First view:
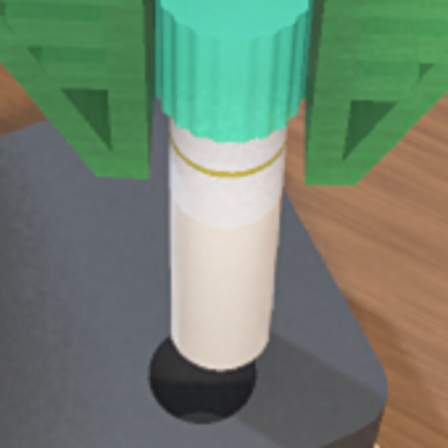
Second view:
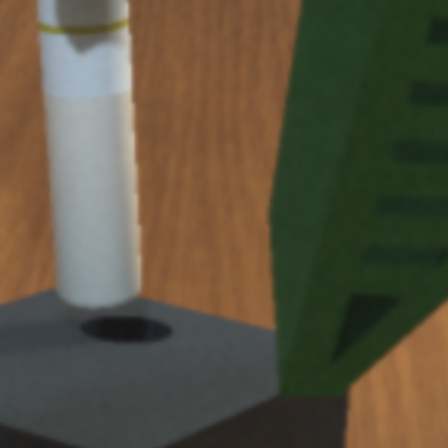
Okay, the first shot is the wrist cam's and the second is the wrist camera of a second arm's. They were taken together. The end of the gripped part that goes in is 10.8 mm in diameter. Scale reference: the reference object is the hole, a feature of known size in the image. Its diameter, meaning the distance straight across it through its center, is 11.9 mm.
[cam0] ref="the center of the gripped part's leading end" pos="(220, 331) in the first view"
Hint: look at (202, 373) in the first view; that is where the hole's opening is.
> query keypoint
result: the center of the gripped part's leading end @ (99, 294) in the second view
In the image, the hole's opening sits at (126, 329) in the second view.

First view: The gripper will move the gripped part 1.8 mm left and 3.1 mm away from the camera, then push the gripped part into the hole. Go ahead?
No. That move goes the wrong way. Swing the gripped part's rear end 6° towards the camera, pivoting on its tip. Shift the gripped part 1.8 mm left and 3.1 mm towards the camera. Then slide it straight in.
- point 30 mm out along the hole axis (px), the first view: (206, 240)
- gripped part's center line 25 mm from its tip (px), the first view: (226, 193)
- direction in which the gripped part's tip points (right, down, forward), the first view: [-0.08, 0.63, 0.78]
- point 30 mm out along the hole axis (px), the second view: (136, 96)
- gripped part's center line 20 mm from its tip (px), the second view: (90, 141)
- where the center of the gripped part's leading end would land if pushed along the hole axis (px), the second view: (98, 327)
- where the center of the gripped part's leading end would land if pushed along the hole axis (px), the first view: (219, 348)
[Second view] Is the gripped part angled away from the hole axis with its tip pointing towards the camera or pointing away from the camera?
away
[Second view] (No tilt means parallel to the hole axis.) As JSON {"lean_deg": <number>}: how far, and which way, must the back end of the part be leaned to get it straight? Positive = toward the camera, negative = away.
{"lean_deg": -3}
